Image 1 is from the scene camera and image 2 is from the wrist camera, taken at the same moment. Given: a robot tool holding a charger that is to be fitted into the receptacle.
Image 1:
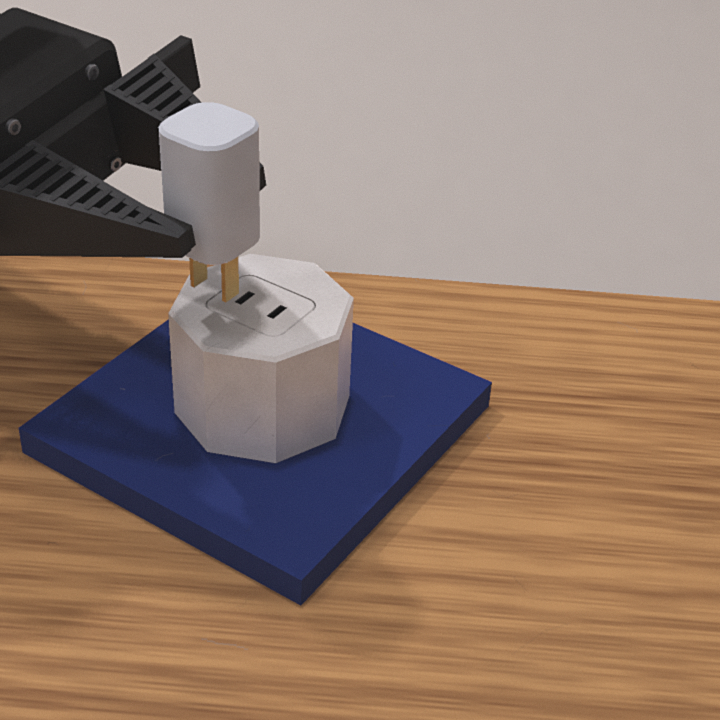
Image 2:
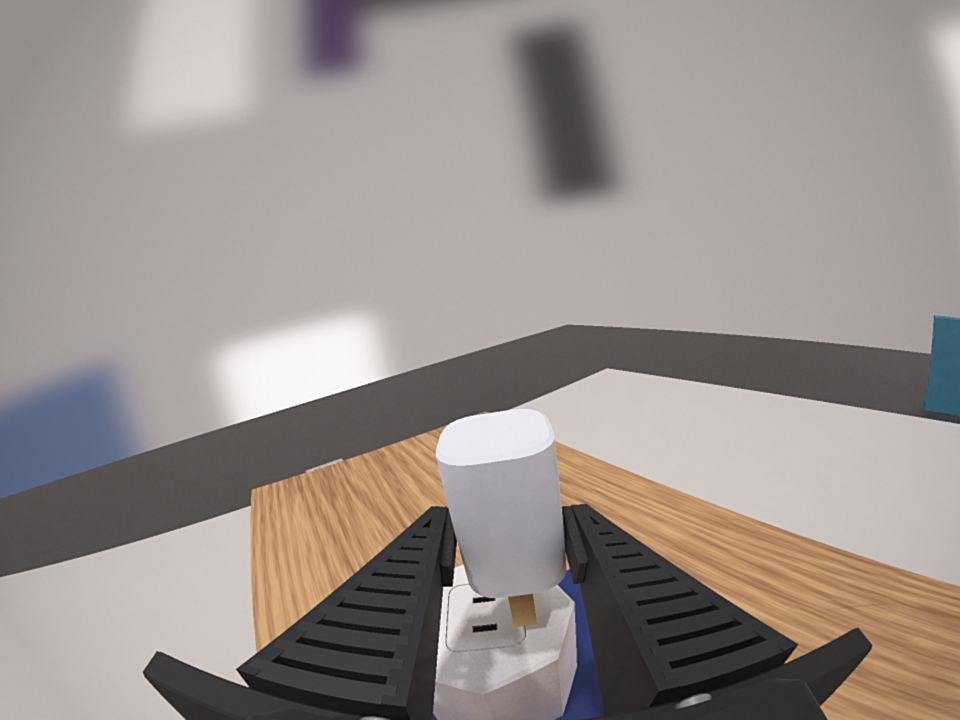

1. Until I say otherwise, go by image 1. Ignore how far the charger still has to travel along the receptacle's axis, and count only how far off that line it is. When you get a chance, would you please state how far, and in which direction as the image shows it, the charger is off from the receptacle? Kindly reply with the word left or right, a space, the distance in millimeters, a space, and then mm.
left 14 mm
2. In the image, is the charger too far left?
Yes
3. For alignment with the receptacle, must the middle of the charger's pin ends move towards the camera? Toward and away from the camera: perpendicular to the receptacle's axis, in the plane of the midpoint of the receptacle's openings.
No
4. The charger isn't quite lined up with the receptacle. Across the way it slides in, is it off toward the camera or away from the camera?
toward
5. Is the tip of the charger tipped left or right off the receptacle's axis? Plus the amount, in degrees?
0°
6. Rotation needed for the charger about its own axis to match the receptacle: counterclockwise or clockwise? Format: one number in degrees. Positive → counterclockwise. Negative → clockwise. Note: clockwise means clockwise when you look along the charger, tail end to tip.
2
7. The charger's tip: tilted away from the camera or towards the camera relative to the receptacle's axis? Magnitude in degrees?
0°
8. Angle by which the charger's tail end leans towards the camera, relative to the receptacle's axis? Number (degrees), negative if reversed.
0
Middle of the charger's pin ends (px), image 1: (214, 290)
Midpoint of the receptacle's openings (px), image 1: (260, 304)
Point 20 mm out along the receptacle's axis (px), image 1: (260, 251)
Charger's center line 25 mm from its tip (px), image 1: (212, 221)
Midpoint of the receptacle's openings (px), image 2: (484, 613)
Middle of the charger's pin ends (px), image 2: (524, 608)
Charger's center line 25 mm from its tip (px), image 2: (513, 545)
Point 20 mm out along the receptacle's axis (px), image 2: (473, 570)
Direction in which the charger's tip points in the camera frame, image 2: [0.16, 0.96, 0.22]
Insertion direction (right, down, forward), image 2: [0.16, 0.96, 0.22]
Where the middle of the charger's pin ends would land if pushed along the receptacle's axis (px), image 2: (527, 626)
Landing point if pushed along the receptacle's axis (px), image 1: (215, 314)
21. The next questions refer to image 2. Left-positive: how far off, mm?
-12 mm
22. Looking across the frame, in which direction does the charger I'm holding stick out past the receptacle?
To the right.
